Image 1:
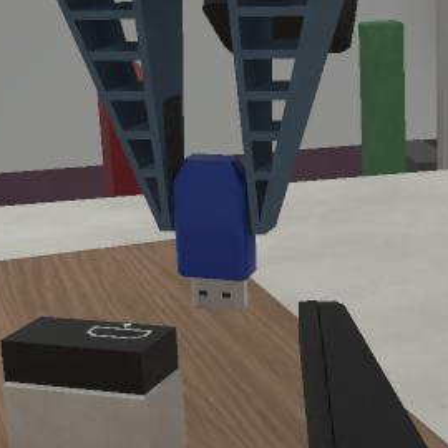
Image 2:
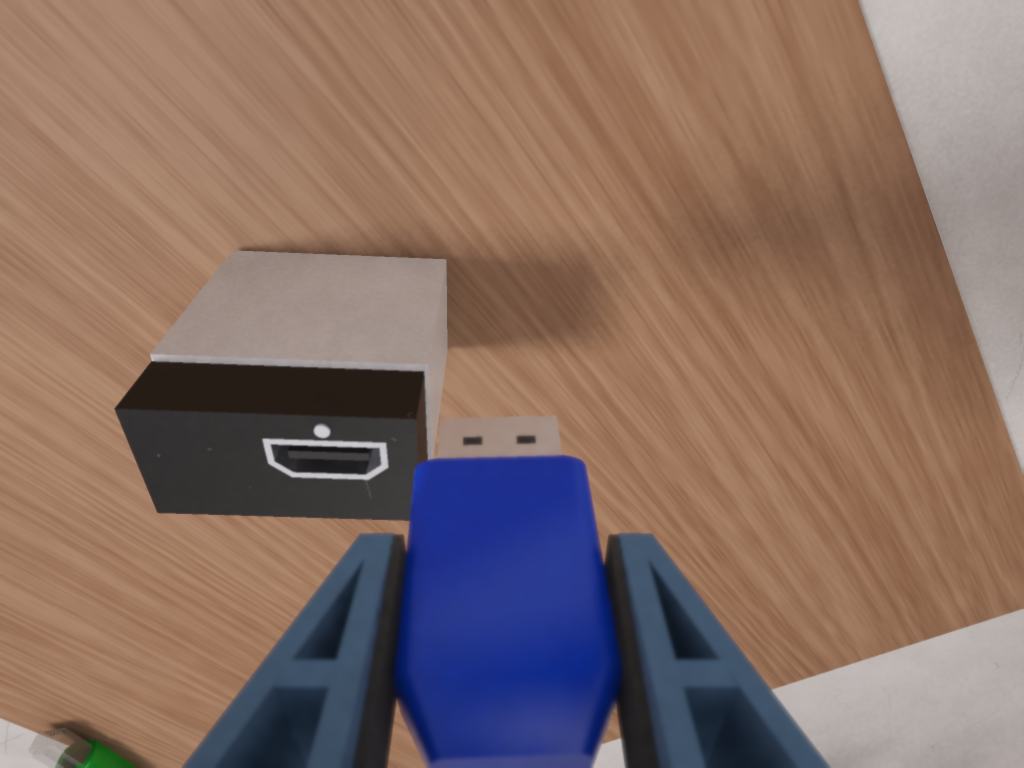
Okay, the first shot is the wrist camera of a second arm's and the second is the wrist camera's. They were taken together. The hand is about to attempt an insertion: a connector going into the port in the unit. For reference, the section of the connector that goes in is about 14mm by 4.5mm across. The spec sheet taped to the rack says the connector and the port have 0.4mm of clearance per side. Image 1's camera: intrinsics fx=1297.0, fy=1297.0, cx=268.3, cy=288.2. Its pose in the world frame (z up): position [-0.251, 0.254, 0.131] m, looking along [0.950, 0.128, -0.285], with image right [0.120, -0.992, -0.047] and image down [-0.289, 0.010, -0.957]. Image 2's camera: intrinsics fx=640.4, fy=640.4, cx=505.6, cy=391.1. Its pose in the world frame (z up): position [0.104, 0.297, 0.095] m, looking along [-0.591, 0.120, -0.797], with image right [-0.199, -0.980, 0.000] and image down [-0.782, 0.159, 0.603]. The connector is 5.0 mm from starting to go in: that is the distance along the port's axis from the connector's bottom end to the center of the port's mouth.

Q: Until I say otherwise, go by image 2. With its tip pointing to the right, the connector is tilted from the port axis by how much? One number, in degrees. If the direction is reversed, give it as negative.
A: -2.6
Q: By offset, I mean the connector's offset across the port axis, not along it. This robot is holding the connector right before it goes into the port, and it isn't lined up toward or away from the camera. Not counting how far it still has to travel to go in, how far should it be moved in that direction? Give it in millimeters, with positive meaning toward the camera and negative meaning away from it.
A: -14.8 mm
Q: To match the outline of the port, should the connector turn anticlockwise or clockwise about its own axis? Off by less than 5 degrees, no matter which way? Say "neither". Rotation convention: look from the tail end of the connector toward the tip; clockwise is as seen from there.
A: neither
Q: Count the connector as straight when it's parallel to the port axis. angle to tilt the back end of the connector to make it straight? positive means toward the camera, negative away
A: +2.2°
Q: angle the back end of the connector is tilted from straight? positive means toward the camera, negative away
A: -2.2°
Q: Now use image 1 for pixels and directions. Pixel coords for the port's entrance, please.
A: (117, 332)
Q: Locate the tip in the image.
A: (218, 307)
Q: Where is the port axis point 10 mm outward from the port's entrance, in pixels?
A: (114, 294)
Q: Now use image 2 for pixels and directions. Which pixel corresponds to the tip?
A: (498, 429)
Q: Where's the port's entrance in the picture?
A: (327, 459)
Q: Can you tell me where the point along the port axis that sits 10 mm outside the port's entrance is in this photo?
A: (309, 514)
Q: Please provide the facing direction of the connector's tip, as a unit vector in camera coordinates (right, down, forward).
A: [-0.04, -0.64, 0.77]
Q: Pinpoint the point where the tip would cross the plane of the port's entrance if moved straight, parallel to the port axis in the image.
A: (498, 404)
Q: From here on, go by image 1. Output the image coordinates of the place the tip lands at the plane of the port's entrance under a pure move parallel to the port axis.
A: (219, 326)
